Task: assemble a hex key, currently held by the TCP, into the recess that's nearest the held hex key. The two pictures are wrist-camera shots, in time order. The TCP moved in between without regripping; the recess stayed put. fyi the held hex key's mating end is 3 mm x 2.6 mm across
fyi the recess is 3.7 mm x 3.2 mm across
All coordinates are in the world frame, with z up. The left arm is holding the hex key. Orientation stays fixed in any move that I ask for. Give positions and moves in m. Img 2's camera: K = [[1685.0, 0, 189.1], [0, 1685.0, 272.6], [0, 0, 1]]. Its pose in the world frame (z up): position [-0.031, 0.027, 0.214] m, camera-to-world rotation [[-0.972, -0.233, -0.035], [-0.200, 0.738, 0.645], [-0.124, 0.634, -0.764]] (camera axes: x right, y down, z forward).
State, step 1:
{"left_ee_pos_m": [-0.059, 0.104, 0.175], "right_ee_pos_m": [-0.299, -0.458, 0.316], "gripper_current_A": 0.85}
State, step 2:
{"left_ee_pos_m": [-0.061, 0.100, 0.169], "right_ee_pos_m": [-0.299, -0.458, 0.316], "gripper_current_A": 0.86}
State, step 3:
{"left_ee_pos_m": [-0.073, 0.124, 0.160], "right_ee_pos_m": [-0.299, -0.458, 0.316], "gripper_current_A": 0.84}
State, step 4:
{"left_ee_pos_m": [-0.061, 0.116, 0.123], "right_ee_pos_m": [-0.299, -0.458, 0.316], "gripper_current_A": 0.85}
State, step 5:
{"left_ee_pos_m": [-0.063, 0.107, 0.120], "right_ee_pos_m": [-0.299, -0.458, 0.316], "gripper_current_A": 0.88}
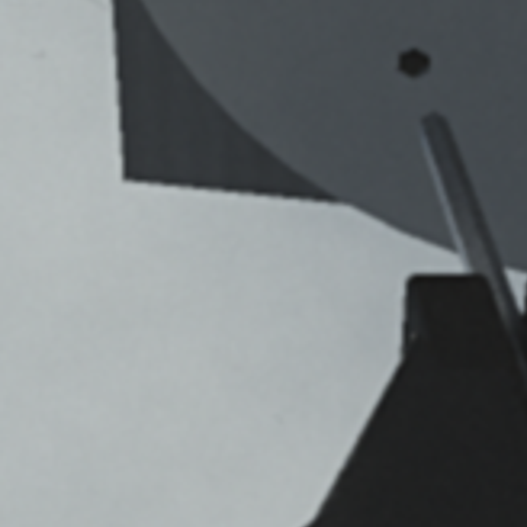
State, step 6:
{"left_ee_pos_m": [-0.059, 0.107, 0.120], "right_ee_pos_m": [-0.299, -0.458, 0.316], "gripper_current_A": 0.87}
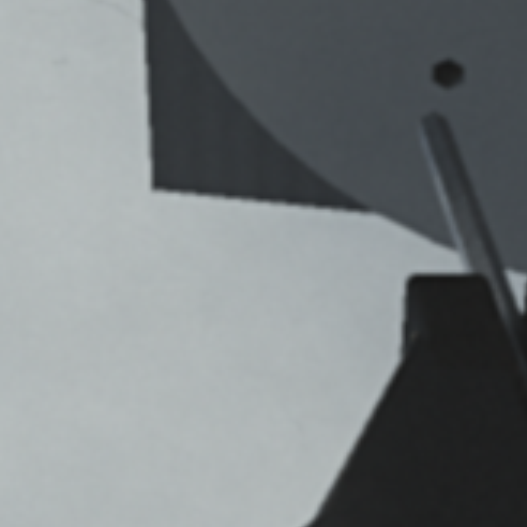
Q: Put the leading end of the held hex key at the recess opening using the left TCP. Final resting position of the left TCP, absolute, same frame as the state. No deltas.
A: [-0.060, 0.107, 0.111]
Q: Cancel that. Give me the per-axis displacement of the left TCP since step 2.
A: [0.002, 0.007, -0.049]
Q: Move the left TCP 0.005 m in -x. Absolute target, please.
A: [-0.064, 0.107, 0.120]
